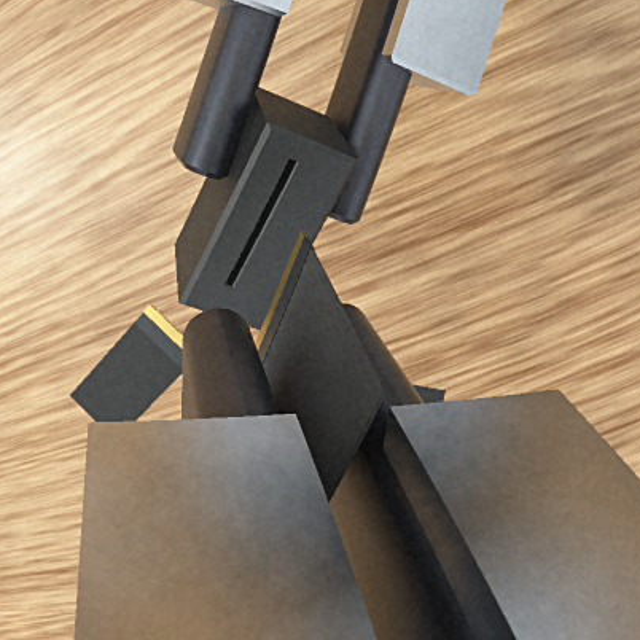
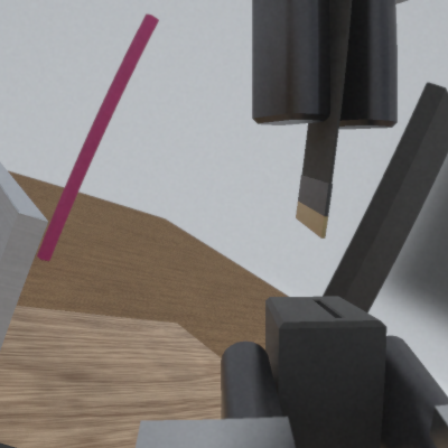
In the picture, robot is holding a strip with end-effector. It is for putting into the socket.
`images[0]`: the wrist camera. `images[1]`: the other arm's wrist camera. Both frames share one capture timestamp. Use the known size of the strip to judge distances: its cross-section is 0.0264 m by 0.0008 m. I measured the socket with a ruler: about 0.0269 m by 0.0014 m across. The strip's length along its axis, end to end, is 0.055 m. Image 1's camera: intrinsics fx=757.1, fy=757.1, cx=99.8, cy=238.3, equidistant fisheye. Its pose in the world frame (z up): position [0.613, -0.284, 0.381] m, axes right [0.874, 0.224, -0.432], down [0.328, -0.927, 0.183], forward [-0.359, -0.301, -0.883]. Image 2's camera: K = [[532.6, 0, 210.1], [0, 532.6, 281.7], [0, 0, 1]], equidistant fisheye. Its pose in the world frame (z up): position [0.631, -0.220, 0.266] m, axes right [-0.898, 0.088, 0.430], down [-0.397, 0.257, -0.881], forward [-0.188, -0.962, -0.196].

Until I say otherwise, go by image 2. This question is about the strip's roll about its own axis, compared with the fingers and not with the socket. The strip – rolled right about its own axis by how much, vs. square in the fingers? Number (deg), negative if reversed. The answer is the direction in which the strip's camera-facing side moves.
-19.3
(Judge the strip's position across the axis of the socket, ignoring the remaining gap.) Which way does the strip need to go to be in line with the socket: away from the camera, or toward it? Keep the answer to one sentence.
It needs to go toward the camera.
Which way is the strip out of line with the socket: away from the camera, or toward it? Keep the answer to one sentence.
It is out of line away from the camera.
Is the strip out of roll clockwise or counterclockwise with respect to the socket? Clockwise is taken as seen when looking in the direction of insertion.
counterclockwise
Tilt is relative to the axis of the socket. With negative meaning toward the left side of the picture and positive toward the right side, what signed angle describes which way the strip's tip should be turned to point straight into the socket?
+8.6°
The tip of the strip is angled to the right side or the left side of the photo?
It is angled to the left side.
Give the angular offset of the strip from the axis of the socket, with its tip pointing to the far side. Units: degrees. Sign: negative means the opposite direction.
8.3
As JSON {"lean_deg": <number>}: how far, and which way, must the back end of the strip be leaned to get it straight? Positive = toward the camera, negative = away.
{"lean_deg": -8.3}
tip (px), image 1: [273, 303]
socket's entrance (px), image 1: [260, 225]
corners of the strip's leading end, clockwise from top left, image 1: [299, 231], [304, 233], [248, 370], [243, 369]
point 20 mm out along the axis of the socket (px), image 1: [277, 284]
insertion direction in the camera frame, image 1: [0.05, -0.47, 0.88]
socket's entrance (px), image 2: [327, 307]
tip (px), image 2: [308, 227]
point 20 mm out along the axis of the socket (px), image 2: [327, 205]
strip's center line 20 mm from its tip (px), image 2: [321, 129]
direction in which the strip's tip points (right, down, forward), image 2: [-0.11, 0.96, 0.25]
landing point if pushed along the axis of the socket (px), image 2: [308, 304]
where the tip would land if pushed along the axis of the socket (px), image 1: [261, 256]
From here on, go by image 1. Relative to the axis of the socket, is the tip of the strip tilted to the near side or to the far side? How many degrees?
11.9° to the far side
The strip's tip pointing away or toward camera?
away
